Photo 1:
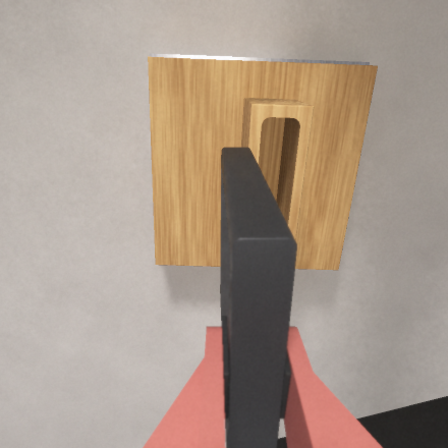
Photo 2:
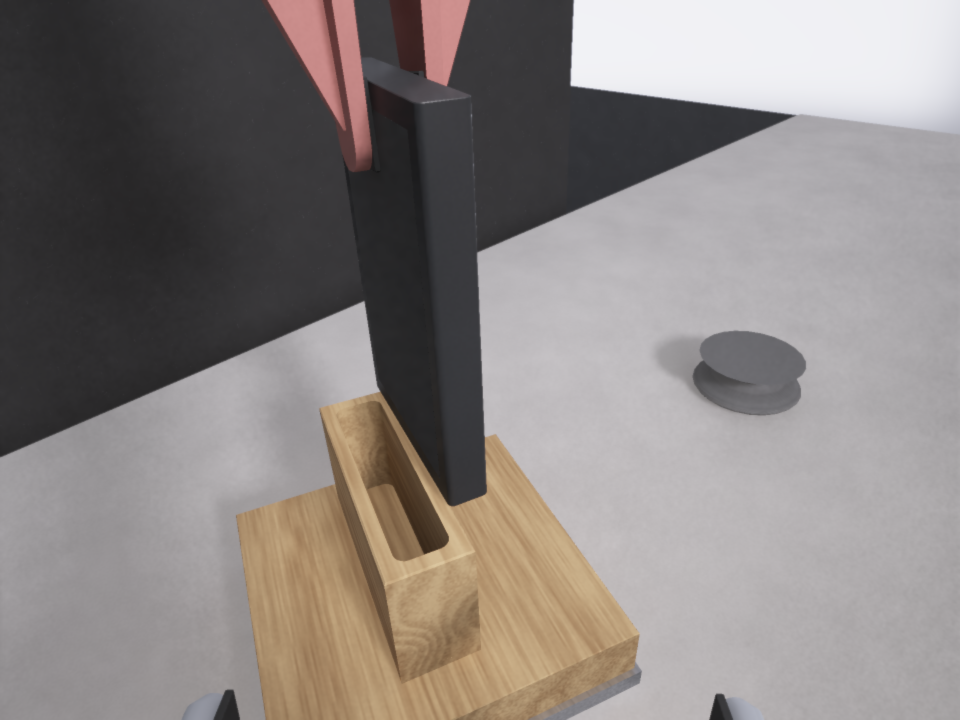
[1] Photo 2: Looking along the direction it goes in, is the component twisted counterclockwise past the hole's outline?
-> Yes.
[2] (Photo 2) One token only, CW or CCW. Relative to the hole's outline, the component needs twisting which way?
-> CW
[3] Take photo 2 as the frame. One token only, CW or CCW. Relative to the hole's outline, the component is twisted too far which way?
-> CCW
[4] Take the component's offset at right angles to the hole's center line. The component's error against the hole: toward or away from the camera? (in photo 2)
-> Away
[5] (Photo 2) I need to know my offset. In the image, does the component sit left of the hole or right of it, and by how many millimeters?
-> Right of it, 11.2 mm
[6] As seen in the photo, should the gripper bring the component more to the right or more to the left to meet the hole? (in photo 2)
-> It should bring it more to the left.
